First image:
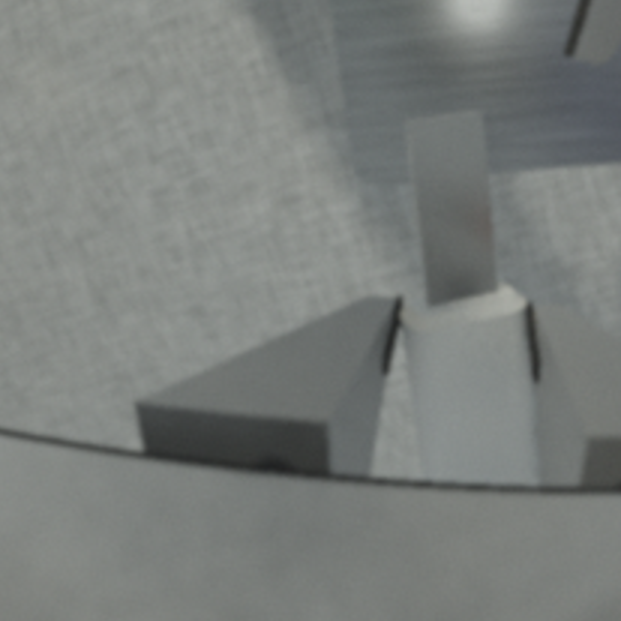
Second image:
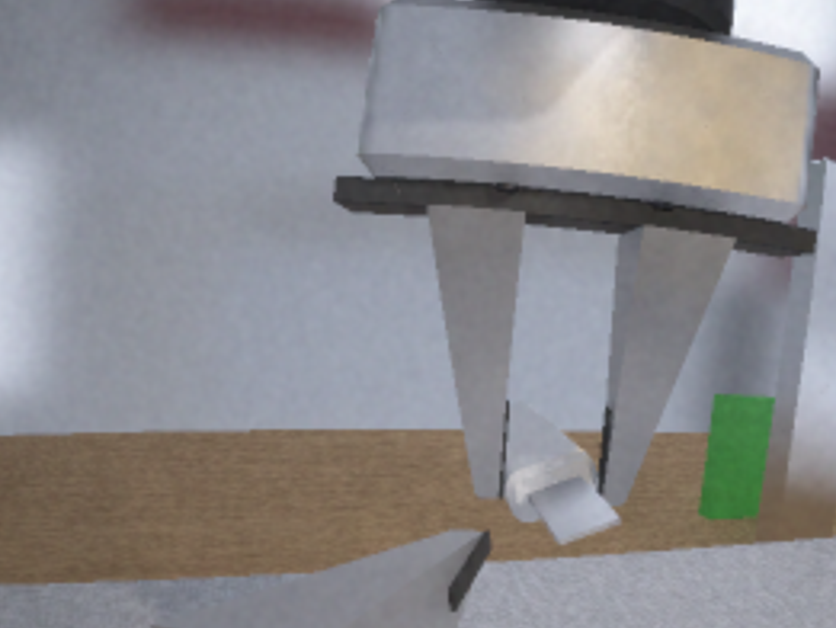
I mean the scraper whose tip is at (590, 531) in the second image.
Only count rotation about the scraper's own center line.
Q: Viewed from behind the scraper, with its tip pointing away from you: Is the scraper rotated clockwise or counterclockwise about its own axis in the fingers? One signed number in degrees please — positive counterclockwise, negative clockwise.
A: -21
